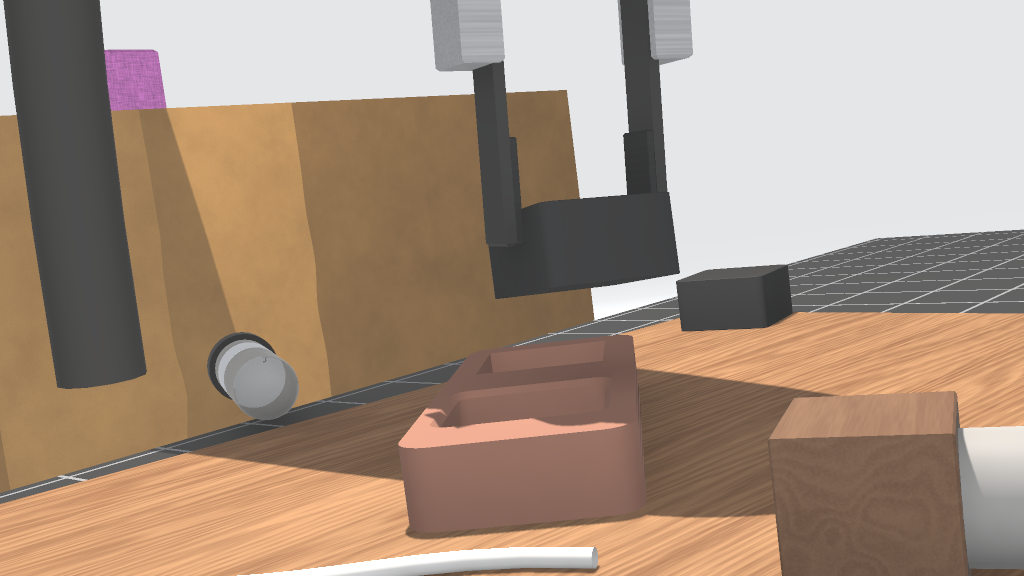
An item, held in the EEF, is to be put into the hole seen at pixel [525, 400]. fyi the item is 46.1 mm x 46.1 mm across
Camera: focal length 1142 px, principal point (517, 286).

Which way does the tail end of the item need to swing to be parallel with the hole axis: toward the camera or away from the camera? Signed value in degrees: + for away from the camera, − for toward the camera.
-8
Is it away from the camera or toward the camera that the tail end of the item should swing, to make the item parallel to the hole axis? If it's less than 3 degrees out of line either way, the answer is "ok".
toward
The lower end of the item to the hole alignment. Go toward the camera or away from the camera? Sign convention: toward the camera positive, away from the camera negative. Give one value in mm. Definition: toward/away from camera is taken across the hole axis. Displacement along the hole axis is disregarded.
30.5
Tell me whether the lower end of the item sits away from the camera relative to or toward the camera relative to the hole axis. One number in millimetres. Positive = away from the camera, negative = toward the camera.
30.5
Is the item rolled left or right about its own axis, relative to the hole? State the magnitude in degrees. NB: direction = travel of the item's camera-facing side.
right, 31 degrees
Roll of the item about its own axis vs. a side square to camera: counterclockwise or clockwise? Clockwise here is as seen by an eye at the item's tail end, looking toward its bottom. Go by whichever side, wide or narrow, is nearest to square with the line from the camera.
counterclockwise
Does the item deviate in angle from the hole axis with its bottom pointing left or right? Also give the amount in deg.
0 degrees
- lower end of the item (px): (585, 286)
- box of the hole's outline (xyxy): [434, 377, 605, 427]
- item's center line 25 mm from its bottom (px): (575, 209)
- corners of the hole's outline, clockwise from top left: (458, 393), (605, 377), (602, 409), (434, 427)
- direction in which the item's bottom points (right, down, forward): [0.13, 0.99, -0.03]
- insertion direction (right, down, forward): [0.13, 0.99, 0.10]
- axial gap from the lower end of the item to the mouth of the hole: 28.4 mm
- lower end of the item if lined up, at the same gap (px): (513, 306)
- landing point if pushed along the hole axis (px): (595, 373)
